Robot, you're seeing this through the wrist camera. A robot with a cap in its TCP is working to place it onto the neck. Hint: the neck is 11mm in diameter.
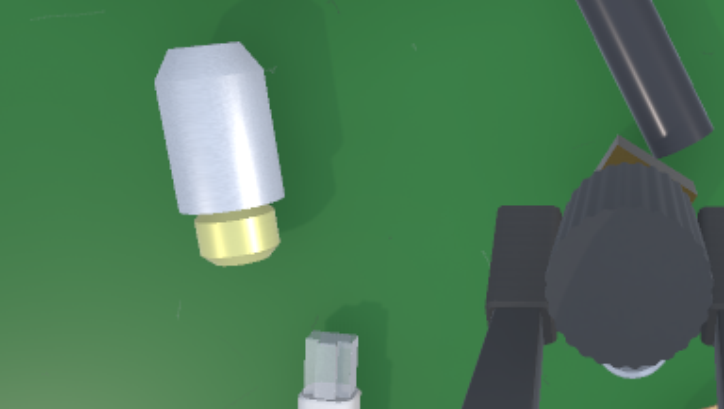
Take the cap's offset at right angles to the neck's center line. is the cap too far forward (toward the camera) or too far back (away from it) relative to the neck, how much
too far forward, 19 mm
